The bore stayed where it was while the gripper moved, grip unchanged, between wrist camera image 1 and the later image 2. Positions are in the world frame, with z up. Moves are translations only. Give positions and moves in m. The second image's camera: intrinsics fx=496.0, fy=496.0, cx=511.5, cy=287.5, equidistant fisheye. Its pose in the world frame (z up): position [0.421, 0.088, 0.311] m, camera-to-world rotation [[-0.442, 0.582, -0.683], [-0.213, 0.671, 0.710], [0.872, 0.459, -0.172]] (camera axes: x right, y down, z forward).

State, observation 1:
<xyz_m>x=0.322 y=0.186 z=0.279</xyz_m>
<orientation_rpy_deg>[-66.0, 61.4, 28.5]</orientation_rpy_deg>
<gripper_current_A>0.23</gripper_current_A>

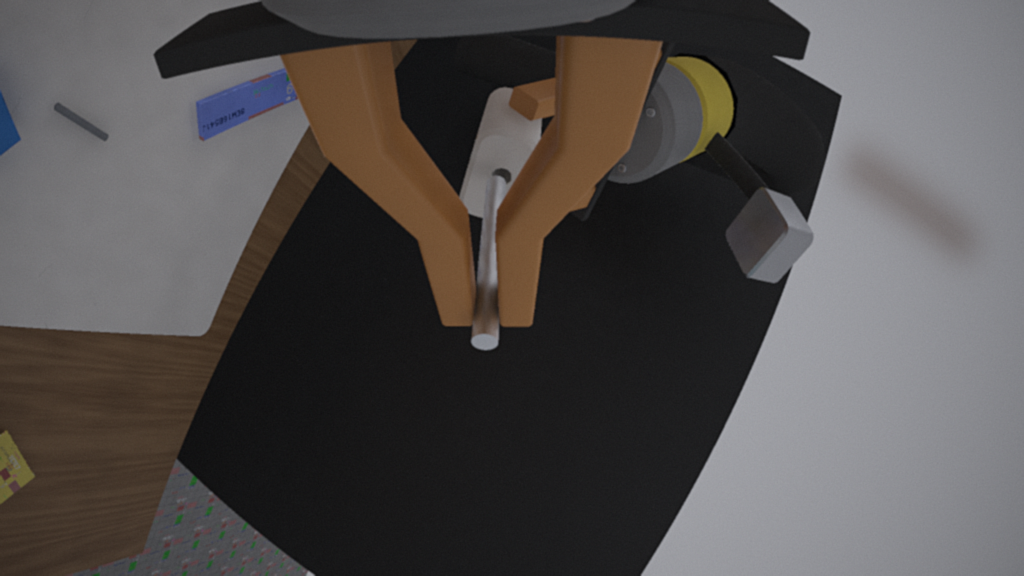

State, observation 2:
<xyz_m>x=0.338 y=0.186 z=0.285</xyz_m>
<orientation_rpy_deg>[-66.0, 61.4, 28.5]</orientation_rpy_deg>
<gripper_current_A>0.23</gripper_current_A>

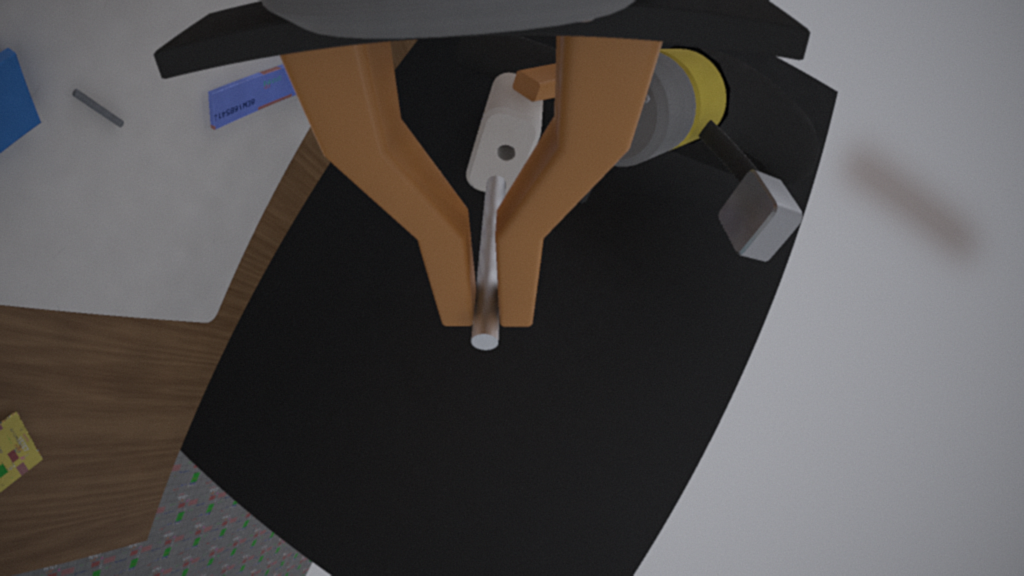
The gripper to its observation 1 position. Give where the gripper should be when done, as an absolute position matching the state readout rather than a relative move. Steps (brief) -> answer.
Now at x=0.338 y=0.186 z=0.285
Move by x=-0.016 y=0.000 z=-0.006
x: 0.338 - 0.016 = 0.322
y: 0.186 + 0.000 = 0.186
z: 0.285 - 0.006 = 0.279
=> x=0.322 y=0.186 z=0.279
